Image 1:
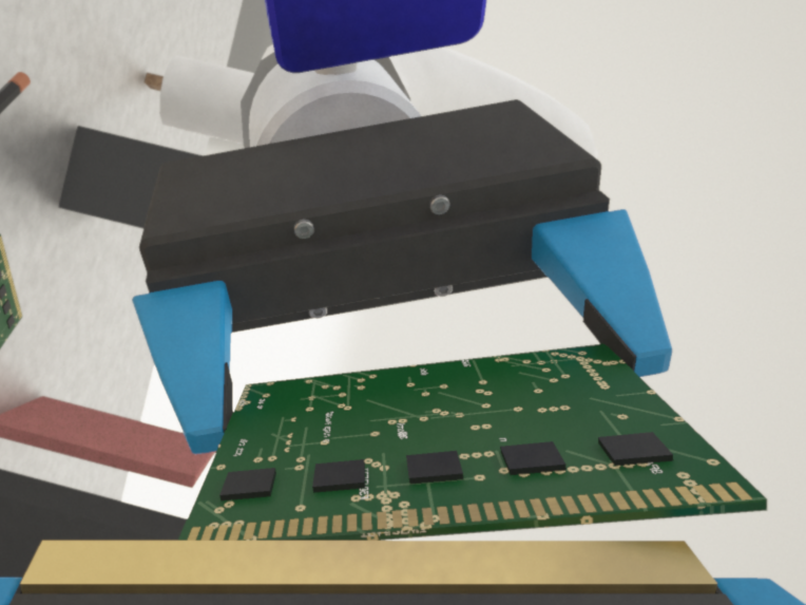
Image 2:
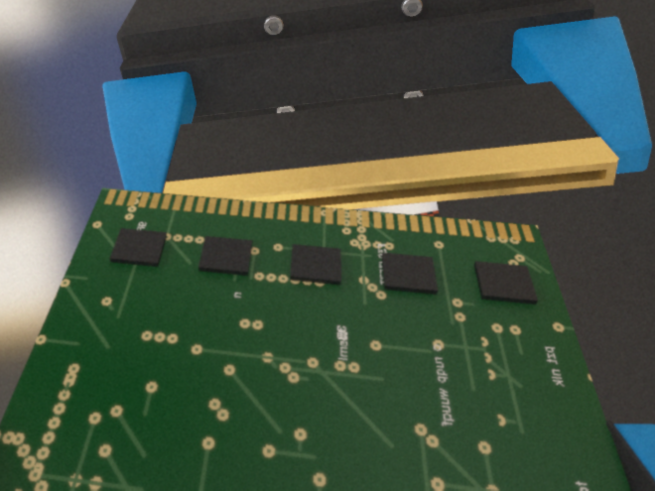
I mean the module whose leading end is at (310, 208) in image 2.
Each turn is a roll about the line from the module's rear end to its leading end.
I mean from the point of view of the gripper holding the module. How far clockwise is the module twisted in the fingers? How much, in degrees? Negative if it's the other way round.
-1
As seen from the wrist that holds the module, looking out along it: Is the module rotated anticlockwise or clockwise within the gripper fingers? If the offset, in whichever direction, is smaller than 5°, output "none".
none
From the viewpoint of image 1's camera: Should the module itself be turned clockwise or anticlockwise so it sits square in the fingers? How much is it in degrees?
1° anticlockwise
